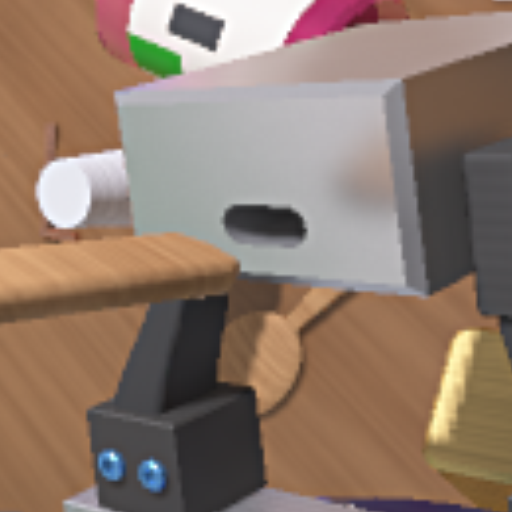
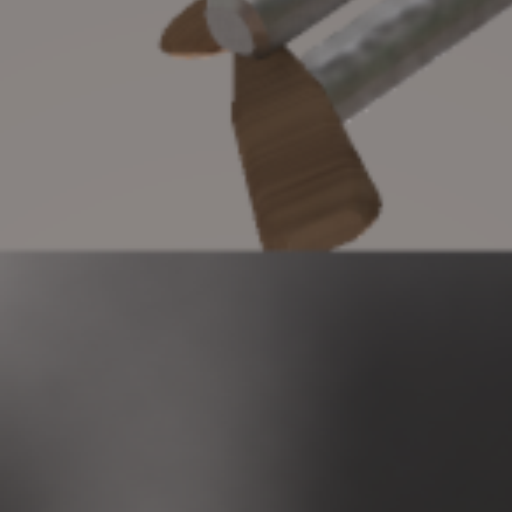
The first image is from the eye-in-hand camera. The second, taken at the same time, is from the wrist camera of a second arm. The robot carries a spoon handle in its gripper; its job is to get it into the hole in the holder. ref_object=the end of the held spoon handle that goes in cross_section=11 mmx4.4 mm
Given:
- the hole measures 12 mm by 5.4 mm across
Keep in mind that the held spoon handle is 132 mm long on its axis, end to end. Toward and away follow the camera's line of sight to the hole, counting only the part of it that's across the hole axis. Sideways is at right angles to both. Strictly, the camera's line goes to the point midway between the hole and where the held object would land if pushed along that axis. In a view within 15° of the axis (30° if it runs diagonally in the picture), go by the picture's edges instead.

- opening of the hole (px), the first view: (263, 225)
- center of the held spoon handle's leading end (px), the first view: (218, 260)
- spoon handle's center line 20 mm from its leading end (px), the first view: (98, 273)
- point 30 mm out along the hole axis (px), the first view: (115, 285)
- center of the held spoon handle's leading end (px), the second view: (325, 235)
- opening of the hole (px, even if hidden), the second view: (277, 339)
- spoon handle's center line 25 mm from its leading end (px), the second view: (296, 157)
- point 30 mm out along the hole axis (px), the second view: (273, 165)
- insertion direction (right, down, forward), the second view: [0.00, 0.68, -0.74]
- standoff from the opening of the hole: 16.0 mm
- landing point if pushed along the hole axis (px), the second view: (333, 337)
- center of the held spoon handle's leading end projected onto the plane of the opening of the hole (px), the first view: (293, 228)

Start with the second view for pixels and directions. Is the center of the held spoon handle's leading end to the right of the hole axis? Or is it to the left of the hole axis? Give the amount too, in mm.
4.3 mm right

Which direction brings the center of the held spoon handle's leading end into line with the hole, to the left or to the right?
left

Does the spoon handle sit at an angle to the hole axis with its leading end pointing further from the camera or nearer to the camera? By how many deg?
9.3° nearer

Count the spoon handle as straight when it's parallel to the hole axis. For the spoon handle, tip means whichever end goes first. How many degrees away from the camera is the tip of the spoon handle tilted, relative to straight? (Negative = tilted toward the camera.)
-9.3°

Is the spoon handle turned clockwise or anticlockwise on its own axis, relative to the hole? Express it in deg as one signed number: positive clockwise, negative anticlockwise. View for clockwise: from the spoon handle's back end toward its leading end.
21.2

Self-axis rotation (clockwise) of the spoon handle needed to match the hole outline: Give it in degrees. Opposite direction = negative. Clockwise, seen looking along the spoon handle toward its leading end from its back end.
-21.2

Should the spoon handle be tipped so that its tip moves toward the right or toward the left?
Its tip should move toward the left.

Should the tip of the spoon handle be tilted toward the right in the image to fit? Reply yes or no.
no
